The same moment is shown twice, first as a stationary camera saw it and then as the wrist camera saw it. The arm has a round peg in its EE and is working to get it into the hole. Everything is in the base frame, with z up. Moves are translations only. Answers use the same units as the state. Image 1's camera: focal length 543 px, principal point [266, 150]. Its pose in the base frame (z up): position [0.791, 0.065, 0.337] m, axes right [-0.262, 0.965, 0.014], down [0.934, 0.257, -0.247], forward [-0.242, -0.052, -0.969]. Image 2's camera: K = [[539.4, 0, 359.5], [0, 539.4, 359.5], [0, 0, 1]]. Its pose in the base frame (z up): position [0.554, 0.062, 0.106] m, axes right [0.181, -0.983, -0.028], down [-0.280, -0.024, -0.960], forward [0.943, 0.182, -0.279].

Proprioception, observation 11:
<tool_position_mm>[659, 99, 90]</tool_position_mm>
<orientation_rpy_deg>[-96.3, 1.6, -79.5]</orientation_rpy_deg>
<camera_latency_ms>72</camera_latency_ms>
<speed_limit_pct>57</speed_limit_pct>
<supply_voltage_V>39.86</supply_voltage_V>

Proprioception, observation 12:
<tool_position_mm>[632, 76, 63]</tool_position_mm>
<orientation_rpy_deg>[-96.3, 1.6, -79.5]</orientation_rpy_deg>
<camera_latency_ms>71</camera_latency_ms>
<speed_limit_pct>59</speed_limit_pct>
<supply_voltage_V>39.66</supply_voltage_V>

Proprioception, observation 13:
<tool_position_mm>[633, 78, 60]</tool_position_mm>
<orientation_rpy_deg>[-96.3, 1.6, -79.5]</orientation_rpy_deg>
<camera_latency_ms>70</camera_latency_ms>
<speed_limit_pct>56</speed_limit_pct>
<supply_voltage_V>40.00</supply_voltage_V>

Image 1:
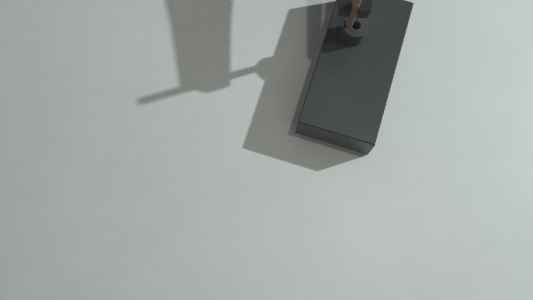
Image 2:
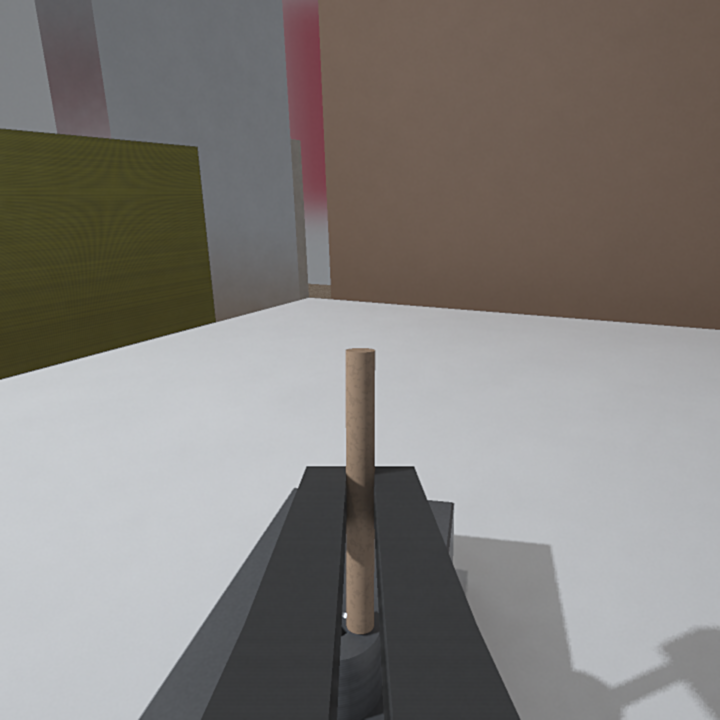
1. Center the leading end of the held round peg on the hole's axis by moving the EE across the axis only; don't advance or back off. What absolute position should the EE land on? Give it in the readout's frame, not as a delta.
[633, 82, 60]
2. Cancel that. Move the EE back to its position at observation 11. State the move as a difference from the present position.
[26, 21, 30]
